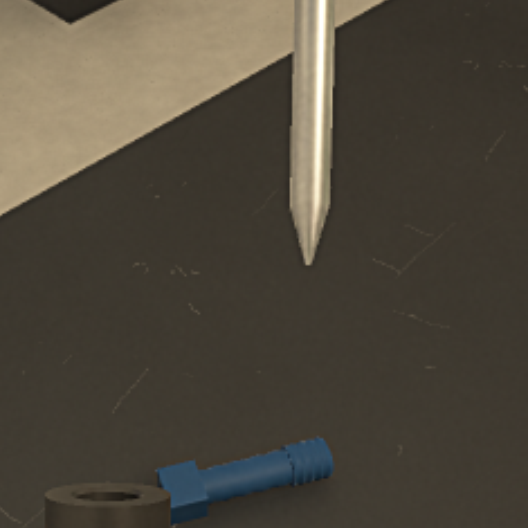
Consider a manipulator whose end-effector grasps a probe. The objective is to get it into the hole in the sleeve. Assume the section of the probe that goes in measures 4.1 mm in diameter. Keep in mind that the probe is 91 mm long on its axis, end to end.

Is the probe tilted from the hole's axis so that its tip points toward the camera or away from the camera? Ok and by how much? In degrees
3° toward
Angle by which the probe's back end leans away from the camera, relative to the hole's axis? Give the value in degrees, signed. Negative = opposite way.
3
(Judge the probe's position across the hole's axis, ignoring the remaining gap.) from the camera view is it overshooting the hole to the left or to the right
to the right
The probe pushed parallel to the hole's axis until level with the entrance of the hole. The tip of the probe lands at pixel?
(300, 457)
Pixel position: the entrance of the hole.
(107, 493)
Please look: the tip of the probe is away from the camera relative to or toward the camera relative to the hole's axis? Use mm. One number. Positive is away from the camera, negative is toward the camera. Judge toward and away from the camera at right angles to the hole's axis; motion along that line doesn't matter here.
23.2
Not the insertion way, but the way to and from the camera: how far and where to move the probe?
23.2 mm closer to the camera
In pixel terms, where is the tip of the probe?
(308, 265)
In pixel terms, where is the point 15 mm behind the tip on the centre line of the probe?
(311, 115)
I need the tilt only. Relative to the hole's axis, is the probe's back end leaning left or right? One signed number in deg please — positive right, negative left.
-1
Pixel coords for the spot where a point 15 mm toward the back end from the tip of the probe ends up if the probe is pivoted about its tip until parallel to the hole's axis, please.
(314, 113)
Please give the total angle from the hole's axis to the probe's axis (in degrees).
3
